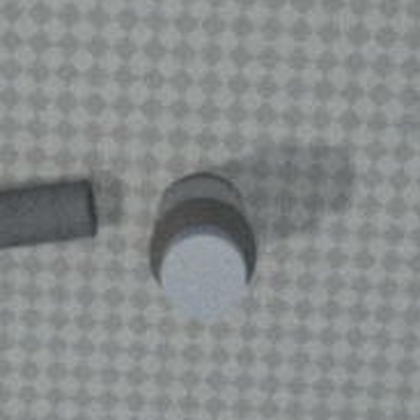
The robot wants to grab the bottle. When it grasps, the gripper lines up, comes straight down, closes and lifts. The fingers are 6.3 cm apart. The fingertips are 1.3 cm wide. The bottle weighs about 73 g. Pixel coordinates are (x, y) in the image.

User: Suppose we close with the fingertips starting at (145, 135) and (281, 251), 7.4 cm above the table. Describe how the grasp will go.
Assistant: A finger catches its edge, and pushes it aside.
